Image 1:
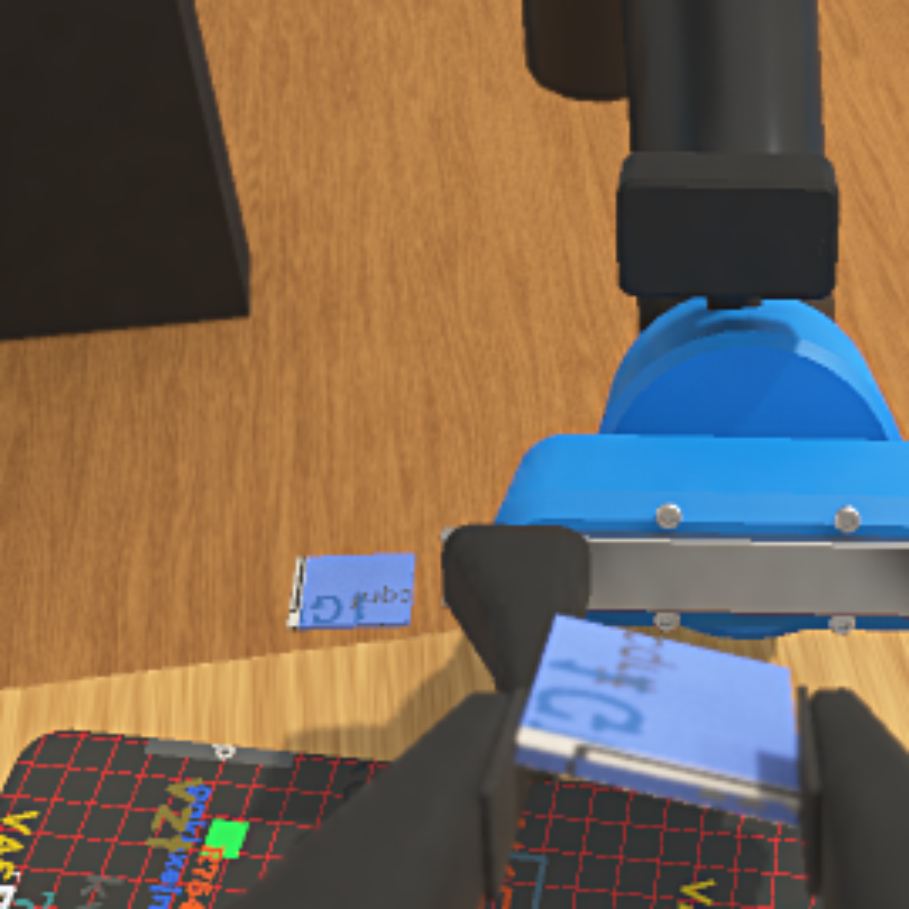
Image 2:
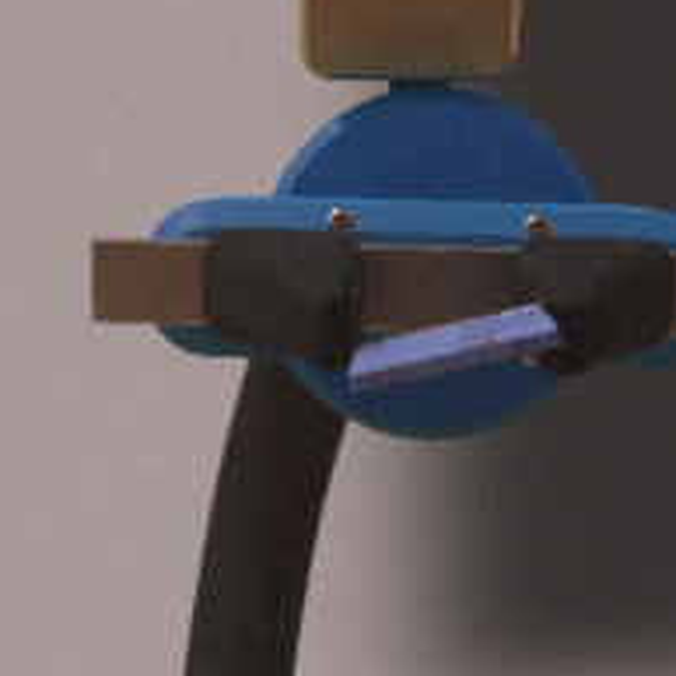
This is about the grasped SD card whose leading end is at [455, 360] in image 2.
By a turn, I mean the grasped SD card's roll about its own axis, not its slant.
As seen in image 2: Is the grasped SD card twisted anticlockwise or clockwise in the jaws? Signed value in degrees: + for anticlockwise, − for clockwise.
14
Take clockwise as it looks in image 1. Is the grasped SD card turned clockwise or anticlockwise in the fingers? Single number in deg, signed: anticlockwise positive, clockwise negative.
-14
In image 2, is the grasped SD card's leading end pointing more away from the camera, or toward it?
toward
